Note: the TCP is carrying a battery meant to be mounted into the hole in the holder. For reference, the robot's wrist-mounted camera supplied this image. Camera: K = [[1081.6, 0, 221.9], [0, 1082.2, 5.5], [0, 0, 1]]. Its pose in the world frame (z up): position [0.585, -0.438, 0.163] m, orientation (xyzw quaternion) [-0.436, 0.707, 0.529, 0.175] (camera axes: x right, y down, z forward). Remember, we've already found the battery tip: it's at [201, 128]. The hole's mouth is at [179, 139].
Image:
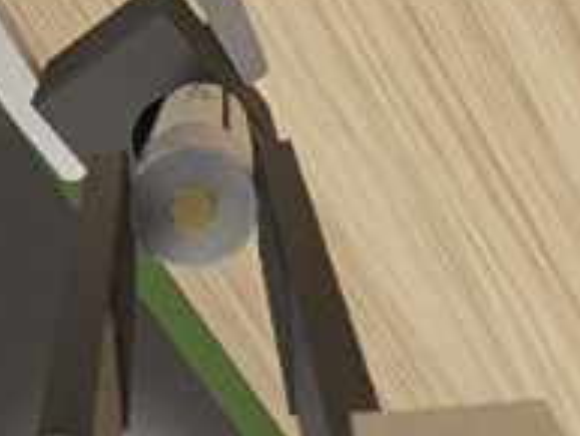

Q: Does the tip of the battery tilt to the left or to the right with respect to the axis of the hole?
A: Right
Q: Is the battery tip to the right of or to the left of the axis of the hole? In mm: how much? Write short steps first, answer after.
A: Tip at [201, 128], hole at [179, 139]
Gap along the axis ≈ 5.4 mm
Pushed straight in, it lands at [201, 119]
Its miss has a component of 22.9 px to the right
Scale that way ≈ 4.89 px/mm
Offset = 22.9 / 4.89 = 4.7 mm
Final answer: 4.7 mm right
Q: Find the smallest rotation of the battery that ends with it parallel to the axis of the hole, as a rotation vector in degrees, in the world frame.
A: [-3, -4, -9]
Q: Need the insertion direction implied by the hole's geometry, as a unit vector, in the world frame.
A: [0.00, 0.89, -0.46]
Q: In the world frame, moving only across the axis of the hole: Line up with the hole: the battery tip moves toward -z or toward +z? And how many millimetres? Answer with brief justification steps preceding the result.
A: Move to the right ≈ -4.7 mm, along [-0.51, -0.40, -0.76]
Move further from the camera ≈ 4.0 mm, along [-0.86, 0.23, 0.45]
z: -4.7 × -0.76 + 4.0 × 0.45 = 5.4 mm
Final answer: 5.4 mm +z
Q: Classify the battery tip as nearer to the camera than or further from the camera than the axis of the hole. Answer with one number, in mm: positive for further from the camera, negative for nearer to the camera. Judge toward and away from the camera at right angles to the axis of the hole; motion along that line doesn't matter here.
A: -4.0
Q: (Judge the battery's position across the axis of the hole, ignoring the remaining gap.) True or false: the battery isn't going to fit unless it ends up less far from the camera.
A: False
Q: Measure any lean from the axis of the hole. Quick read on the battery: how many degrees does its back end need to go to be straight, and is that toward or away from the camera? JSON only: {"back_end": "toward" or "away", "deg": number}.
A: {"back_end": "away", "deg": 10}
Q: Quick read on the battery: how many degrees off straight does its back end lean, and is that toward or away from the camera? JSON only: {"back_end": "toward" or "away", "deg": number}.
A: {"back_end": "toward", "deg": 10}
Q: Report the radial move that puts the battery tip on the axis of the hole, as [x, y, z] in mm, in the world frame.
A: [-1.1, 2.8, 5.4]
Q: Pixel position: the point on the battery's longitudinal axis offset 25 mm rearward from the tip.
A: [199, 152]
